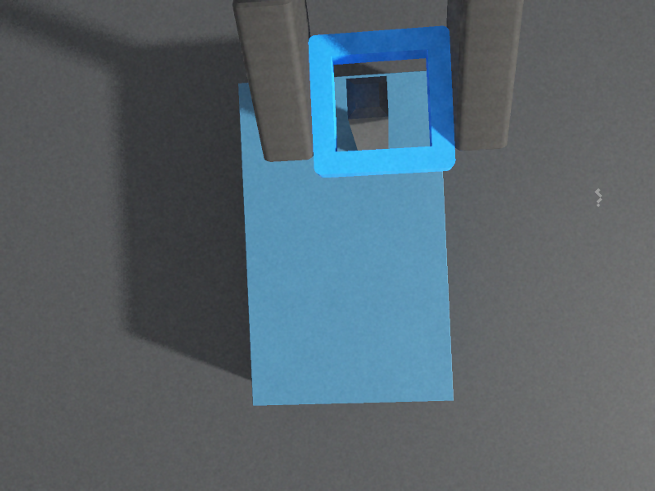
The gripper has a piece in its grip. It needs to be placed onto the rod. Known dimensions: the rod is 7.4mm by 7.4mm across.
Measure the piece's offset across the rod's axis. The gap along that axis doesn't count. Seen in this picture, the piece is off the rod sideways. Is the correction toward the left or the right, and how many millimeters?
Toward the left, 3 mm
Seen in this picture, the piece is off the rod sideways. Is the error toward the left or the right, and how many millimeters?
Toward the right, 3 mm
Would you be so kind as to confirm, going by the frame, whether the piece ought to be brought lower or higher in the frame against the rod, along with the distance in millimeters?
Higher, 2 mm
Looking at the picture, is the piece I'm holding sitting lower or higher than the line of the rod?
lower
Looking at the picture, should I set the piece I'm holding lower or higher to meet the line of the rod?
higher
